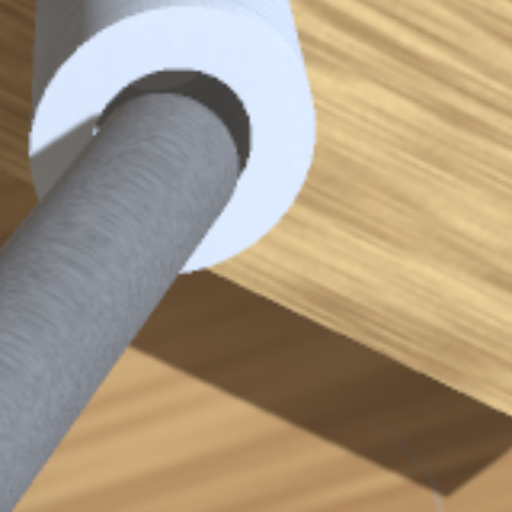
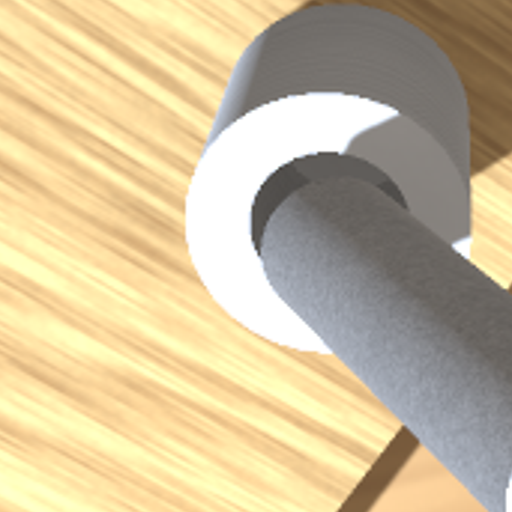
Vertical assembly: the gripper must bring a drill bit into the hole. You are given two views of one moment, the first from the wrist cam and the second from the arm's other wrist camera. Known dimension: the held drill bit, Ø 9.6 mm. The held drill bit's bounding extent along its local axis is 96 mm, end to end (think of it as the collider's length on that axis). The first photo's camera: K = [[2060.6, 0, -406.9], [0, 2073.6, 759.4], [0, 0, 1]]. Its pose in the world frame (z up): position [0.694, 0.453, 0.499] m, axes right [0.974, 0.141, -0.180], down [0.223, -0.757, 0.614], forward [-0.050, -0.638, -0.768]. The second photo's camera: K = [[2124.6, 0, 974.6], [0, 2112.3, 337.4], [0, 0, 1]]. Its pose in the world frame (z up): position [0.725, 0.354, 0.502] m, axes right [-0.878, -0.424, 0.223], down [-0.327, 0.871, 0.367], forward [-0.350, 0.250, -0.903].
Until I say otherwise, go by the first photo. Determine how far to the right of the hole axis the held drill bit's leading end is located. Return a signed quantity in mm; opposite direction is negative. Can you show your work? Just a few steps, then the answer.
Leading end at (170, 157), hole at (170, 145)
Gap along the axis ≈ 2.7 mm
Pushed straight in, it lands at (169, 142)
Its miss has a component of 1.1 px to the left
Scale that way ≈ 15.7 px/mm
Offset = 1.1 / 15.7 = 0.1 mm
=> -0.1
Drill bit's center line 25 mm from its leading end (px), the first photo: (28, 344)
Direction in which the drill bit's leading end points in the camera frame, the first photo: [0.50, -0.61, 0.61]
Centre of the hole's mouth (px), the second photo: (330, 226)
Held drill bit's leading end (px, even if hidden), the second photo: (330, 242)
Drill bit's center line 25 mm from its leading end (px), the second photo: (470, 369)
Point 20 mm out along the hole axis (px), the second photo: (313, 334)
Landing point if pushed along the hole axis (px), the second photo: (332, 230)
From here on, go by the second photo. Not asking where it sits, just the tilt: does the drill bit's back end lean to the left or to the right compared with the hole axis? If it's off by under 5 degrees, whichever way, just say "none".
Right
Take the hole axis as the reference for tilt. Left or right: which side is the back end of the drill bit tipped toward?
Right
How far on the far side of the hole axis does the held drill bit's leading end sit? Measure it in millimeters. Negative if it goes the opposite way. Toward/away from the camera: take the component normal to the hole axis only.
+0.3
